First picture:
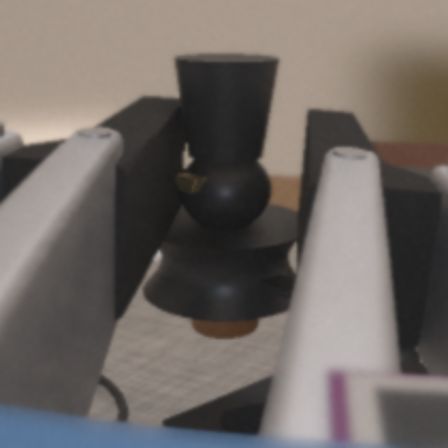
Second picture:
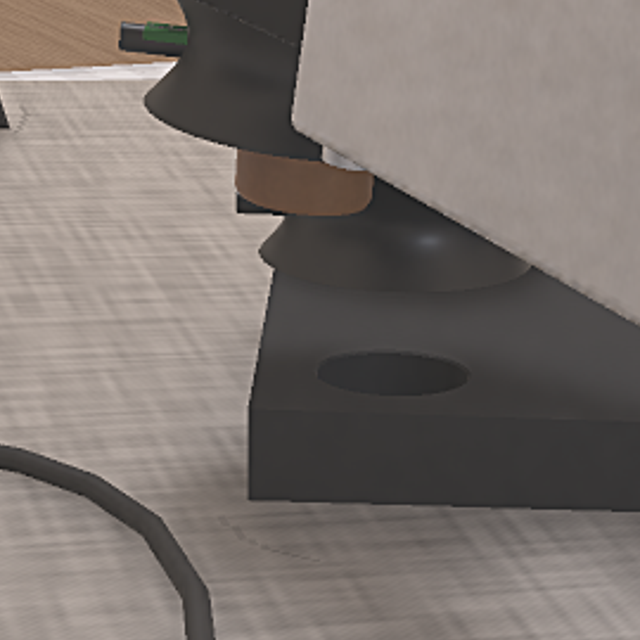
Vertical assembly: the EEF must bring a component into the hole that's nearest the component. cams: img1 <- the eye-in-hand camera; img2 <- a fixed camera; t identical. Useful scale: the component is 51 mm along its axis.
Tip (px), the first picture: (224, 325)
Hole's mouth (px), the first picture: (259, 420)
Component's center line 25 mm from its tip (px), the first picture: (225, 200)
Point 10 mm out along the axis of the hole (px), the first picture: (258, 373)
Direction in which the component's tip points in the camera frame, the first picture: [-0.03, 0.96, 0.28]
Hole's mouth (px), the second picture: (392, 372)
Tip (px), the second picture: (302, 196)
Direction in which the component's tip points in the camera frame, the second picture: [-0.14, 0.89, 0.42]
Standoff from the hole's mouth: 18 mm
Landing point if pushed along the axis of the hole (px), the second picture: (301, 369)
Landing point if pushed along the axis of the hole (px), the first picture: (227, 406)
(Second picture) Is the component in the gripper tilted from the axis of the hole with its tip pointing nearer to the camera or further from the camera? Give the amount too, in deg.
2° further
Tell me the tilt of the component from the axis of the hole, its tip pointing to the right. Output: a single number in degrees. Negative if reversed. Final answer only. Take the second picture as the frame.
-4
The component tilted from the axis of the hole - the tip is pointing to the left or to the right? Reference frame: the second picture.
Left
